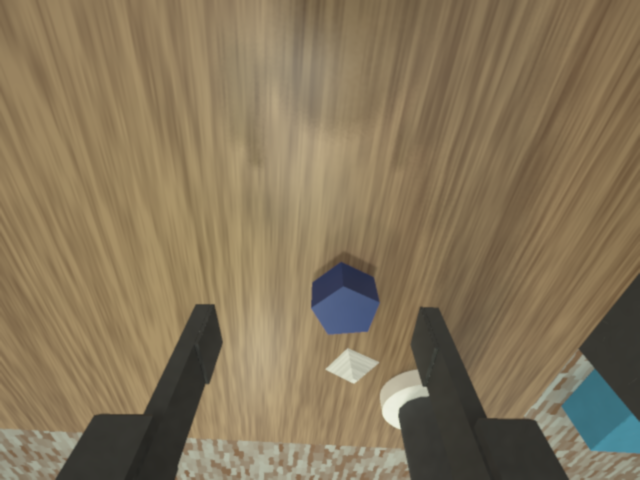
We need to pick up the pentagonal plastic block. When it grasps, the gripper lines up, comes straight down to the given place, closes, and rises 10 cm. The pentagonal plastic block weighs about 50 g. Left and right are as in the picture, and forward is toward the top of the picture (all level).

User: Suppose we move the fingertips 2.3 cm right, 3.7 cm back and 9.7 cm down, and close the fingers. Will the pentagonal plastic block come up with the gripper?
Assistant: No.

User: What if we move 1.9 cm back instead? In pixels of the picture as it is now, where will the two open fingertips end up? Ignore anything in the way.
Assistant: [226, 351] and [408, 354]

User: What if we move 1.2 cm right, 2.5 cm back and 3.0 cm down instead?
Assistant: [264, 314] and [416, 316]

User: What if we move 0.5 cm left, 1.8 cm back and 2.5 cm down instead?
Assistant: [229, 310] and [388, 313]

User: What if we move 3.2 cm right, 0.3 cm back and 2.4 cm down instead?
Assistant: [297, 291] and [464, 293]
